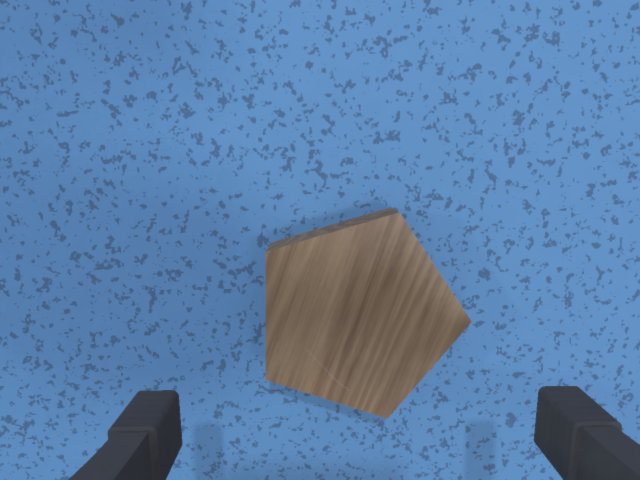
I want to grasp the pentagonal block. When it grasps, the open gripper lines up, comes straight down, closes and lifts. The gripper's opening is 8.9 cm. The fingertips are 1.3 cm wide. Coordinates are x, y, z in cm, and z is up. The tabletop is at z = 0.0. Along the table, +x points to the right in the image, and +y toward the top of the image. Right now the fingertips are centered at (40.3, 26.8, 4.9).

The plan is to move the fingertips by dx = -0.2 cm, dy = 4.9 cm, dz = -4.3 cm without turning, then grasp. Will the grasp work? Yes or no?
No

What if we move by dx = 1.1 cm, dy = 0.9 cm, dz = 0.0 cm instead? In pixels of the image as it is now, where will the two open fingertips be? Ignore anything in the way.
(222, 384) and (581, 380)

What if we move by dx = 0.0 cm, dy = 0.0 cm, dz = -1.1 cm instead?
(193, 395) and (515, 392)

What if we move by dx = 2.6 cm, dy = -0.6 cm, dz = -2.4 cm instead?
(290, 388) and (577, 385)
